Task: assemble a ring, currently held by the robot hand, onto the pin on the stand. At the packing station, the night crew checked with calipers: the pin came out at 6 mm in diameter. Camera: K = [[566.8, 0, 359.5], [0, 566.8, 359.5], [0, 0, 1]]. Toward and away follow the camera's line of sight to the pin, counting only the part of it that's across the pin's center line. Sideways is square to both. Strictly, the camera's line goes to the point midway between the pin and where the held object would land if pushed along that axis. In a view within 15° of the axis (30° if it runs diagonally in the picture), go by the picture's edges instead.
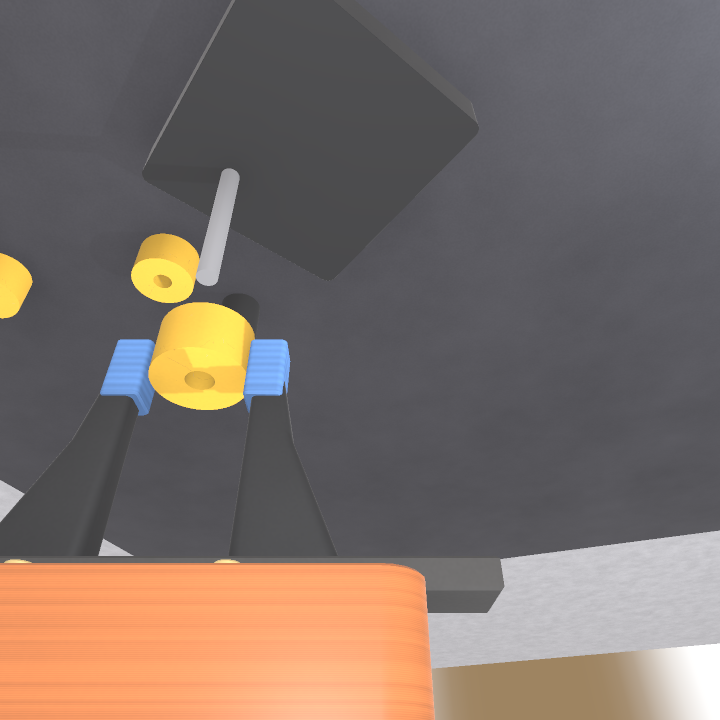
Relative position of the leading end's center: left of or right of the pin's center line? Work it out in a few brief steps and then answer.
Leading end at (208, 335), pin at (206, 277)
Gap along the axis ≈ 19.7 mm
Pushed straight on, it lands at (219, 283)
Its miss has a component of 13.5 px right
Scale that way ≈ 3.73 px/mm
Offset = 13.5 / 3.73 = 3.6 mm
=> right
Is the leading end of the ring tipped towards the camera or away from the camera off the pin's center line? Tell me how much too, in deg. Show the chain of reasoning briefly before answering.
If it were straight, the ring would be seen about 49° from end-on
It's seen about 47° from end-on
Its tail end leans 49 - 47 = 2° towards the camera, so its leading end points away from the camera
=> 2° away
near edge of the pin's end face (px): (208, 270)
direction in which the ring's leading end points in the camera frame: [-0.04, -0.75, 0.66]
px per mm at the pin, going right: 3.8
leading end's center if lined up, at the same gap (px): (194, 330)
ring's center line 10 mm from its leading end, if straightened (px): (202, 365)
